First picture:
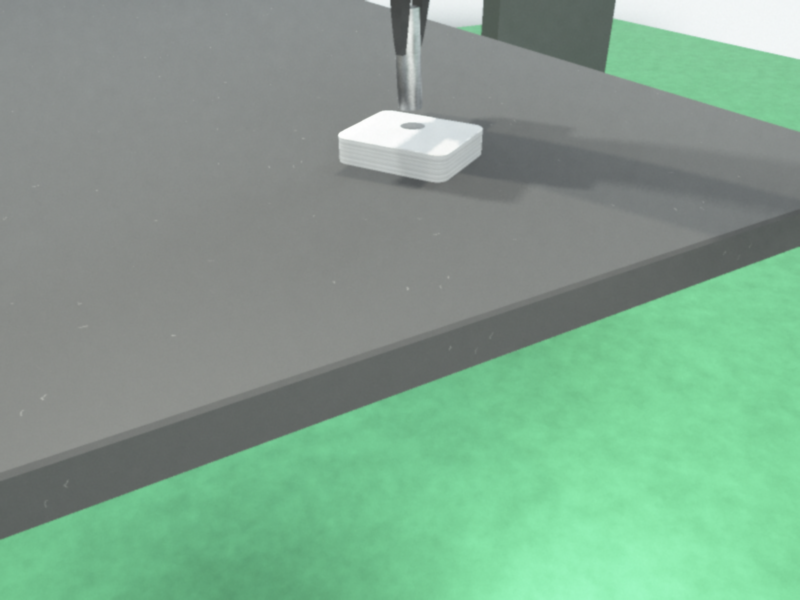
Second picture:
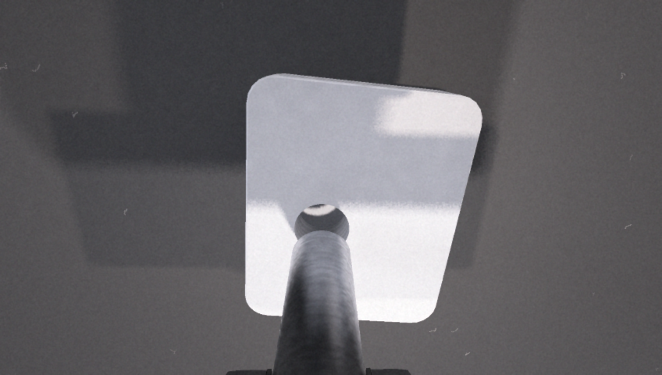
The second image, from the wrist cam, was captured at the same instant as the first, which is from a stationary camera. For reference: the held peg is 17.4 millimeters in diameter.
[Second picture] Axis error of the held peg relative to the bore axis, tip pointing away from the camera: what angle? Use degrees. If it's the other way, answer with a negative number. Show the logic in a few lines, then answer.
Tip at [321, 255]
30 mm back along its center line: [319, 342]
If it were straight, that would be at [319, 336]
The difference has a component of 6.0 px further from the camera
At about 3.68 px/mm, that's 6.0 / 3.68 = 1.6 mm
Its tail end leans asin(1.6 / 30) = 3° that way, so its tip points nearer to the camera
Final answer: -3
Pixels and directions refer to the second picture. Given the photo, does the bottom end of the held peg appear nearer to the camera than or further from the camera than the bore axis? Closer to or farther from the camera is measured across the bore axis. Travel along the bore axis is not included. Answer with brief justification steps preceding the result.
The second picture: tip at [321, 255], bore at [322, 229]
The first picture: tip at [410, 107], bore at [412, 125]
Let g be the gap along the axis, d the offset away from the second picture's camera, and s the offset to the right in the second picture
s ≈ 0.0 mm
In the second picture it looks 7.8 mm out along the axis: 0.48 g + 0.88 d = 7.8
In the first picture it looks 12.7 mm out along the axis: 0.95 g + 0.12 d - 0.28 s = 12.7
Solving: g = 13.2 mm, d = 1.7 mm
Final answer: further
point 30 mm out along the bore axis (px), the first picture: [412, 83]
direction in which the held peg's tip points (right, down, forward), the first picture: [0.05, 0.85, 0.52]
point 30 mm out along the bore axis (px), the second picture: [320, 288]
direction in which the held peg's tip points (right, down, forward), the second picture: [-0.04, -0.39, 0.92]
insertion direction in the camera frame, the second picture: [-0.04, -0.34, 0.94]
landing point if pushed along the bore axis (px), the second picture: [321, 233]
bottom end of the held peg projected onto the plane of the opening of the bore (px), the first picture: [410, 125]
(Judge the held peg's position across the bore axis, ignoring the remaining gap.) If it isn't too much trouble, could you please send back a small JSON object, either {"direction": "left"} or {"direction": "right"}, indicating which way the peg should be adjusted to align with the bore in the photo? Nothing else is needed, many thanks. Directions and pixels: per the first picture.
{"direction": "right"}
